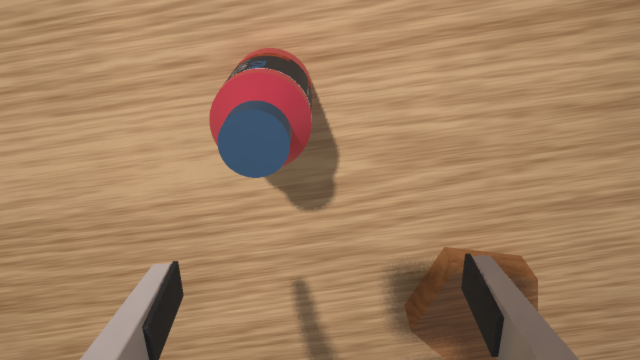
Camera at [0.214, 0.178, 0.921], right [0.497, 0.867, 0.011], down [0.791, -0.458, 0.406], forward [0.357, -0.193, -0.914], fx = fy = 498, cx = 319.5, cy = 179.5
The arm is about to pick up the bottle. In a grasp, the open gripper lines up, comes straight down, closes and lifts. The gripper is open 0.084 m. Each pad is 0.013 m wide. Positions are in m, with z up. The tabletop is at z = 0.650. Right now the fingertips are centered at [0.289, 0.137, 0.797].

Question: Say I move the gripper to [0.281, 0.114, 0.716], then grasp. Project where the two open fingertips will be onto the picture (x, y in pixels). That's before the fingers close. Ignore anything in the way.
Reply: [172, 181] and [359, 177]

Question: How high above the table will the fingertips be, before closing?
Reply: 0.066 m

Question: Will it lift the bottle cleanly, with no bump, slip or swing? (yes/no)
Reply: no

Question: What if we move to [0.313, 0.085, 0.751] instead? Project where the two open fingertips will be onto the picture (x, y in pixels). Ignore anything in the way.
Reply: [141, 306] and [341, 301]

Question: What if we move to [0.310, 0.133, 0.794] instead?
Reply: [213, 325] and [476, 318]

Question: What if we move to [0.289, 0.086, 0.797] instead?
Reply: [52, 344] and [316, 338]

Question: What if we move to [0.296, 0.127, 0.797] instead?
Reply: [168, 306] and [441, 299]

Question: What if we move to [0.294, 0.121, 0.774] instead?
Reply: [168, 269] and [409, 263]

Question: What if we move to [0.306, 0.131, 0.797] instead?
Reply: [198, 324] and [466, 317]
